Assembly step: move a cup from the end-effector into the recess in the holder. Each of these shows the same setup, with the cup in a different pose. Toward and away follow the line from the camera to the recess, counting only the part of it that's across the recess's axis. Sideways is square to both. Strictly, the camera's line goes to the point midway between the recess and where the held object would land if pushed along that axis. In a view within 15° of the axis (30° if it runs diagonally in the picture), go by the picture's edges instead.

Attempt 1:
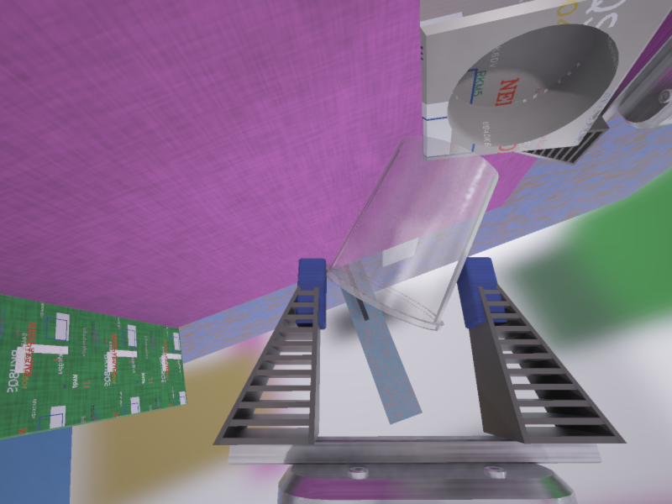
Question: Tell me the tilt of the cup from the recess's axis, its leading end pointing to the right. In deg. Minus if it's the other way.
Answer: 29
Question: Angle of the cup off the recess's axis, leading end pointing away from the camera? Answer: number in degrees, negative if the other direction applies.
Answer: -11

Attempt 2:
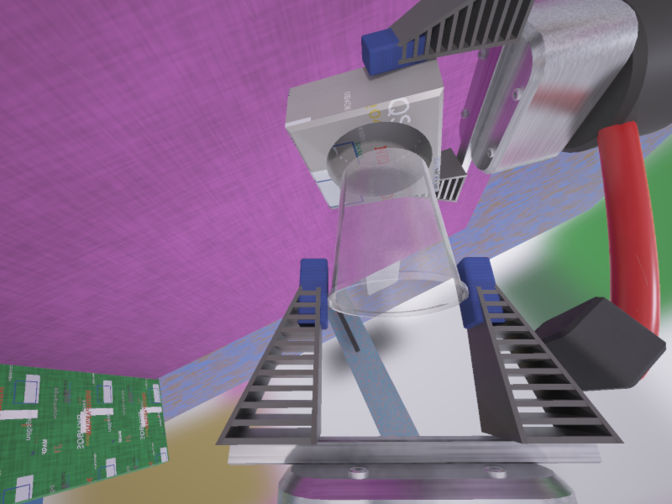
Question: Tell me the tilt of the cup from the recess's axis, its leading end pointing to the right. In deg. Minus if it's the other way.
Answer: 0
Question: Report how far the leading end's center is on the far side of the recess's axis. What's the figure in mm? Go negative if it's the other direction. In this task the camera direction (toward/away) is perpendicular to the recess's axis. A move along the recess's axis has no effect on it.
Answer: -3.8
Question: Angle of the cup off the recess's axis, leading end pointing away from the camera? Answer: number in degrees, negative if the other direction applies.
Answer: 0

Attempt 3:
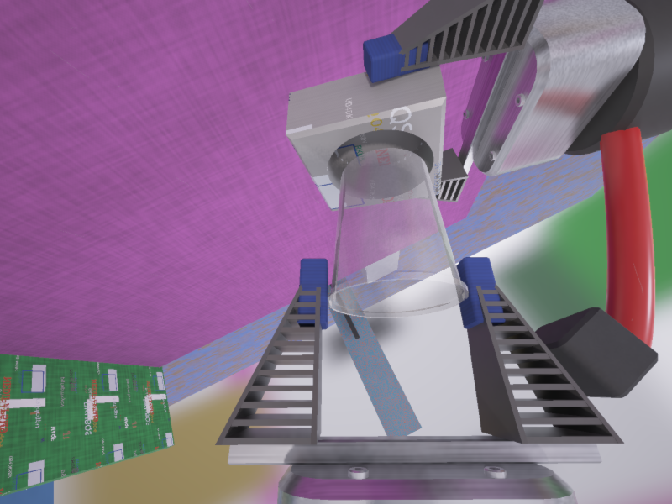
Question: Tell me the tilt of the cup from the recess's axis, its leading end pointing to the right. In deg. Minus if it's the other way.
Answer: 0
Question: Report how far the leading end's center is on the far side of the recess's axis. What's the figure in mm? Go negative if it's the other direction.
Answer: -5.2
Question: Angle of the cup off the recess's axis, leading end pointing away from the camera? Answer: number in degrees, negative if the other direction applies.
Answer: 2

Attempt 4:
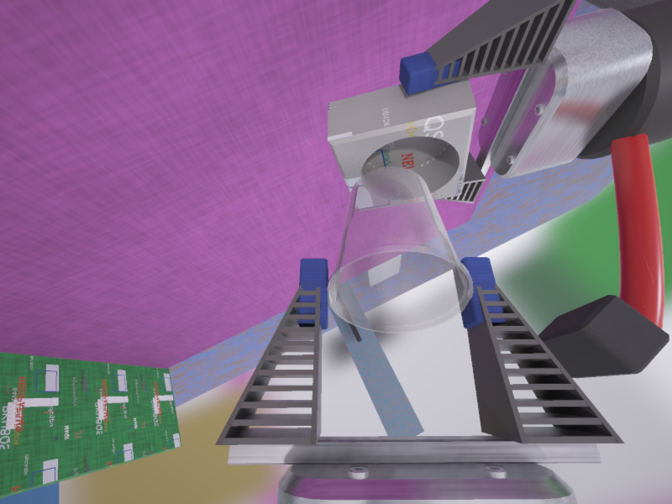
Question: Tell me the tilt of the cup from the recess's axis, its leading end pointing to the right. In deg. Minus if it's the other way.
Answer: -1
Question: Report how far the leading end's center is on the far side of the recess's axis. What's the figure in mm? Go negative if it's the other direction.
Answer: -6.5
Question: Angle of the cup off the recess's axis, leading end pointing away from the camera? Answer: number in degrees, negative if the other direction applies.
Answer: 20
